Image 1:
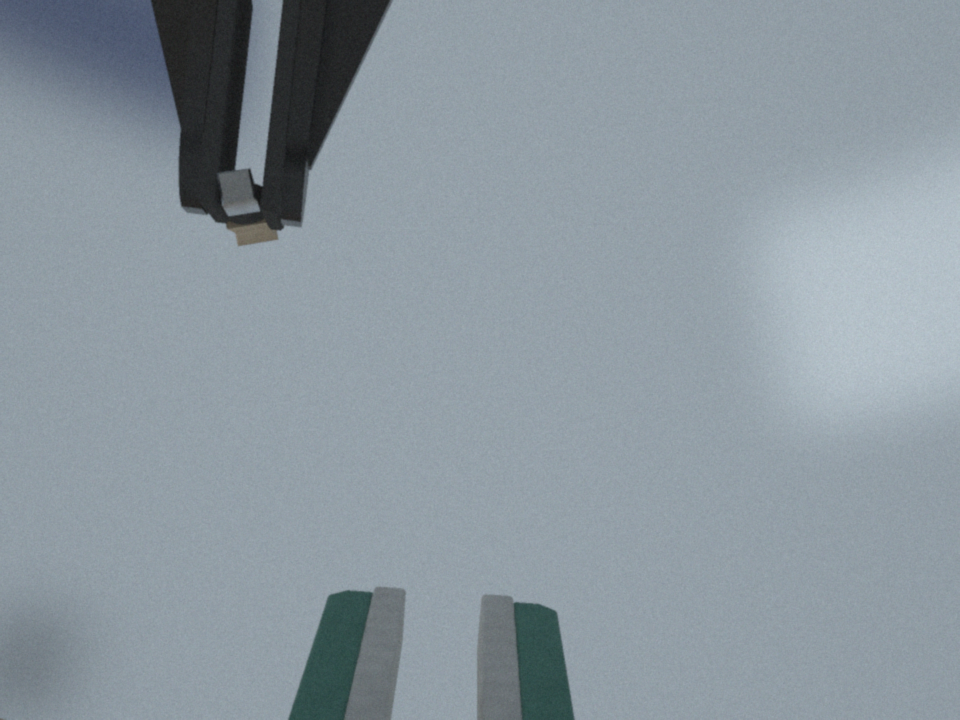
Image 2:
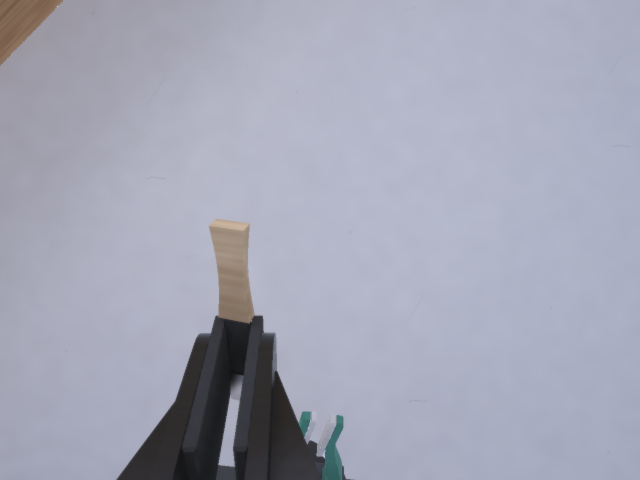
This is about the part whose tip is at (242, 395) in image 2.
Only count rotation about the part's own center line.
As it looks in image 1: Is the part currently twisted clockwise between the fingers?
no
